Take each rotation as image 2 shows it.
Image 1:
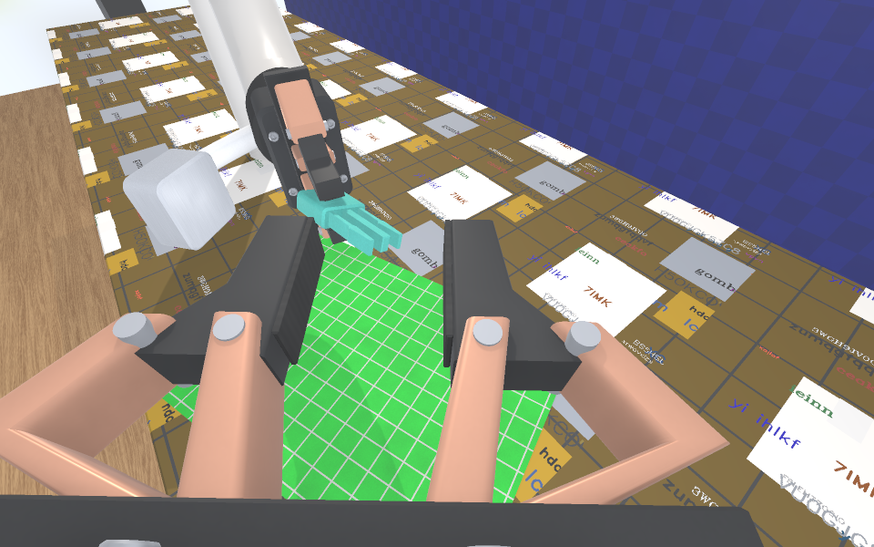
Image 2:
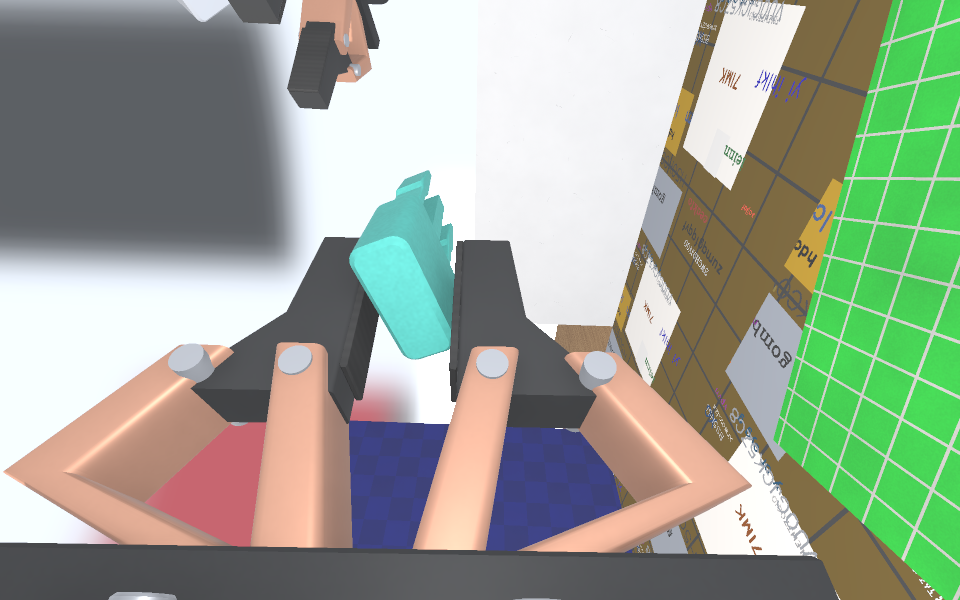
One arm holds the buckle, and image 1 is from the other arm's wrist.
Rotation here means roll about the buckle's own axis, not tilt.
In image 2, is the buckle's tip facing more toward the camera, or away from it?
Away

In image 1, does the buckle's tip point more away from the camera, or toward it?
Toward

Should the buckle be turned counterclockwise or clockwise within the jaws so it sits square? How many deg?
22° clockwise

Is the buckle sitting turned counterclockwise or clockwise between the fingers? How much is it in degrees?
22° counterclockwise
